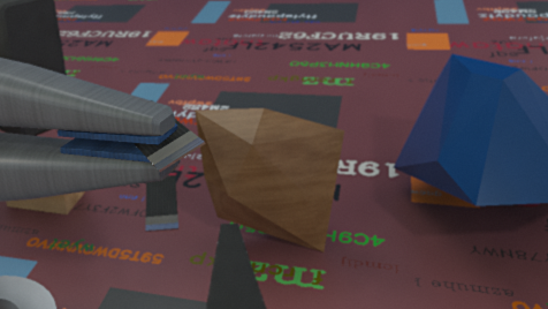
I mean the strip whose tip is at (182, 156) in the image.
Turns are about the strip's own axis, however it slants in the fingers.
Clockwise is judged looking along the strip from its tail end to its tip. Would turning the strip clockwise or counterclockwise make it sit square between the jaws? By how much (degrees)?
Counterclockwise, 19 deg
